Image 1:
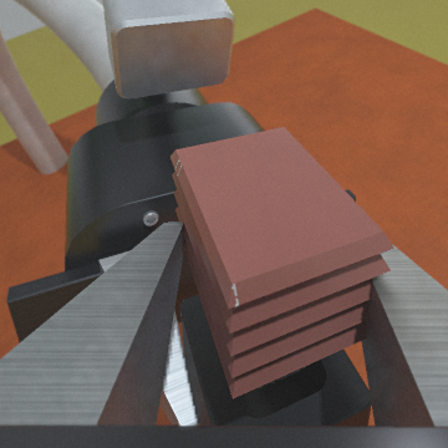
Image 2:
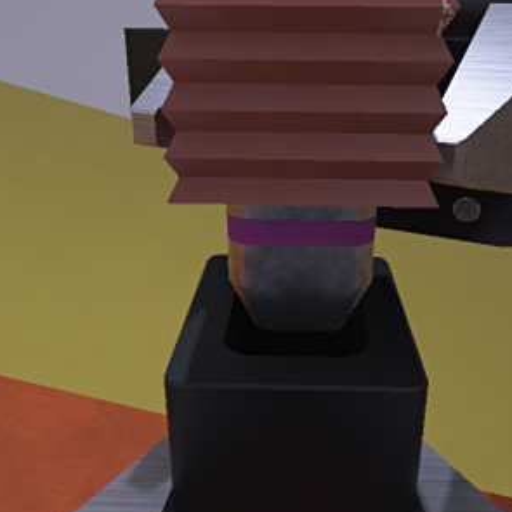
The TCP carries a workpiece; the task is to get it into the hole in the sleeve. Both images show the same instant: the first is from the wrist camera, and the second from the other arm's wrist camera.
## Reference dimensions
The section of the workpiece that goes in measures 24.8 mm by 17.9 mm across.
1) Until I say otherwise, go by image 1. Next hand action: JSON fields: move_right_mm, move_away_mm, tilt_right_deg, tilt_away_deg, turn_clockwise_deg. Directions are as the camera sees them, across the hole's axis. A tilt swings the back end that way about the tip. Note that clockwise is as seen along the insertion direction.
{"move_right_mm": 0.3, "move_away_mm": 0.2, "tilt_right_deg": 0, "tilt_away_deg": 0, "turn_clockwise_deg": 0}
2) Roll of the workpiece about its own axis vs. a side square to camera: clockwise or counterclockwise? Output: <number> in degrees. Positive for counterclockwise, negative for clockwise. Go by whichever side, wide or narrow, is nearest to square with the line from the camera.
23
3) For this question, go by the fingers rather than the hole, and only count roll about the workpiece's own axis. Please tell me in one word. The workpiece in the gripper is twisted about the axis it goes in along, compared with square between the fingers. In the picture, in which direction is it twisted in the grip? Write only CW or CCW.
CCW
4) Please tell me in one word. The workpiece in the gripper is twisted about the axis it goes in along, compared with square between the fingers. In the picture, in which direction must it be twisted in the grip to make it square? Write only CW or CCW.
CW
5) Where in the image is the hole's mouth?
[266, 345]
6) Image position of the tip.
[264, 343]
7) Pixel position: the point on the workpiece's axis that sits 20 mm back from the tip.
[264, 275]
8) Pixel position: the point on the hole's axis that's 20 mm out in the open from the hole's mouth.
[266, 277]
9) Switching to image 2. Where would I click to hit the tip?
[299, 300]
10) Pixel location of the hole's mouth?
[296, 306]
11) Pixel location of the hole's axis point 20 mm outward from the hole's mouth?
[298, 173]
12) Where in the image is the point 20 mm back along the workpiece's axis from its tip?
[301, 166]
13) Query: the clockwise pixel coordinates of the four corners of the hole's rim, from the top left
[240, 268], [354, 270], [372, 358], [220, 355]
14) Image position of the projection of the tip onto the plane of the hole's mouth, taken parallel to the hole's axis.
[299, 306]
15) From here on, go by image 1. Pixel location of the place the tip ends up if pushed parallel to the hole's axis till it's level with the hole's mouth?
[264, 346]
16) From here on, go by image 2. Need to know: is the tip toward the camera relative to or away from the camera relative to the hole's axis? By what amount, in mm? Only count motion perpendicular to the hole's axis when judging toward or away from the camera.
0.1 mm away
